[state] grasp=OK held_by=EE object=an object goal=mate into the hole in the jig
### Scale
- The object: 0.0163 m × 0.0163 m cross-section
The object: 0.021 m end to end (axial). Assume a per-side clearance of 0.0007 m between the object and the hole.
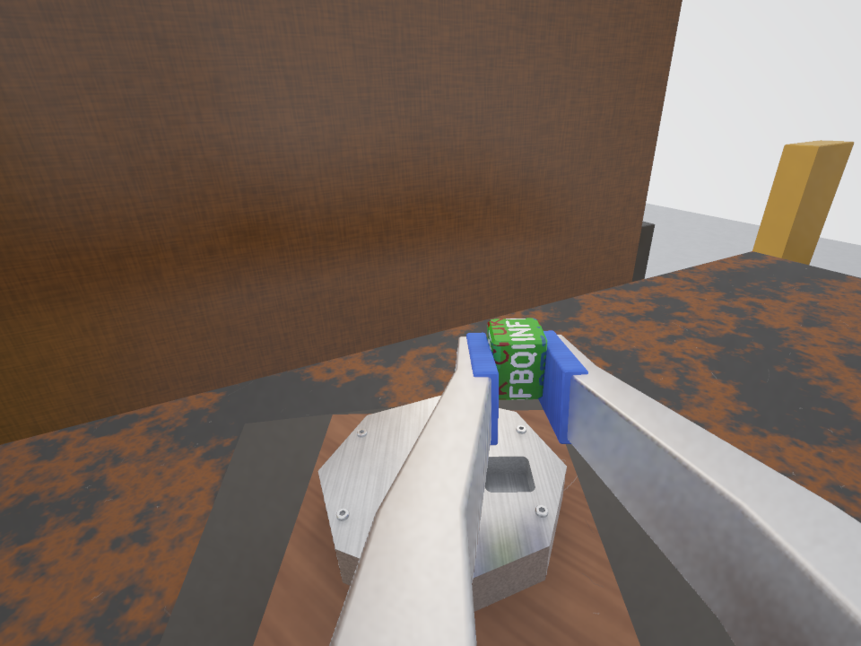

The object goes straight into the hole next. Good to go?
Yes. It's lined up and straight, so slide it straight in.
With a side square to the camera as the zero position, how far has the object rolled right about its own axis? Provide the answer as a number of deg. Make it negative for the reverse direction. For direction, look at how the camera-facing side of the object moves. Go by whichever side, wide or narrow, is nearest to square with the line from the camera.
10.2
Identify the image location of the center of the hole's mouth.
(507, 473)
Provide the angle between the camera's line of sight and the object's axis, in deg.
55.7°
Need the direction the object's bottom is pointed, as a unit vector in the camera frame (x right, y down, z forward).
[0.04, 0.89, 0.46]
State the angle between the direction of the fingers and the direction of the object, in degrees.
79.1°
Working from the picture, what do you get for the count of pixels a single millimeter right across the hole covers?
2.8
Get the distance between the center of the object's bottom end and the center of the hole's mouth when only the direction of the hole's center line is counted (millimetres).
38.0 mm
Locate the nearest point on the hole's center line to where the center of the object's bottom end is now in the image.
(512, 387)
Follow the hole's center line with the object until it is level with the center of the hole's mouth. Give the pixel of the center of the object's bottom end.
(508, 472)
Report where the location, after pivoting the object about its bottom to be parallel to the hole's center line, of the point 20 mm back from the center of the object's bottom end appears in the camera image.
(516, 332)
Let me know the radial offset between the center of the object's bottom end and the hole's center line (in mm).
0.4 mm
